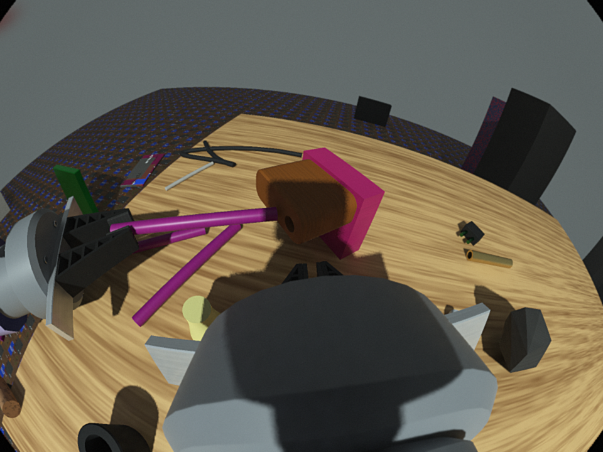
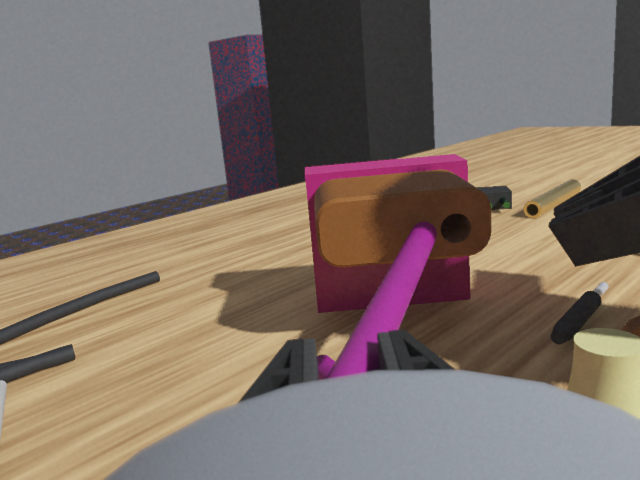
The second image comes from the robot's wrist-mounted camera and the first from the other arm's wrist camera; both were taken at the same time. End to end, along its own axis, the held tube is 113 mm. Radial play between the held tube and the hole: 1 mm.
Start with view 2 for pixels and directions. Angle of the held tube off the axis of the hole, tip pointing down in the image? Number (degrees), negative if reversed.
-2
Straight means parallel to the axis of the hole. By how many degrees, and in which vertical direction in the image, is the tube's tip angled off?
2° up
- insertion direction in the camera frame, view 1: [0.83, -0.31, 0.46]
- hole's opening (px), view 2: [455, 228]
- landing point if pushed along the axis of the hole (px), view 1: [279, 212]
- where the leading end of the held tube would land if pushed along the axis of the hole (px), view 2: [422, 232]
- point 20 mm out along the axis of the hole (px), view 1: [259, 234]
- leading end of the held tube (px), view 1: [276, 213]
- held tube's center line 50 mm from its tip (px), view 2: [399, 283]
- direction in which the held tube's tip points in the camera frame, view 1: [0.96, -0.10, 0.26]
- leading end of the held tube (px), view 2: [424, 233]
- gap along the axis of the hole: 2.6 mm
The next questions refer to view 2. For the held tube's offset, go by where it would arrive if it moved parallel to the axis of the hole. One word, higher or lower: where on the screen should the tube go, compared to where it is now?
higher
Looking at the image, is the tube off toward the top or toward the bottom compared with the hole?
It's off toward the bottom of the image.
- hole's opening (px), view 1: [289, 224]
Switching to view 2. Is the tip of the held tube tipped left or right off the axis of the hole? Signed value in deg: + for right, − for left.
18
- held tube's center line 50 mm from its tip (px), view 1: [198, 221]
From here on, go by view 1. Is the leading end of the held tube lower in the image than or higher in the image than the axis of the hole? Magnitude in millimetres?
higher, 8.8 mm
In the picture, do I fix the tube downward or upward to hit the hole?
Fix it downward in the picture.
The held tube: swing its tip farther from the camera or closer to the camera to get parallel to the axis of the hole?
farther
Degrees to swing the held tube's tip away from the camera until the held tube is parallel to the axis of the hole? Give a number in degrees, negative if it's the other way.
13
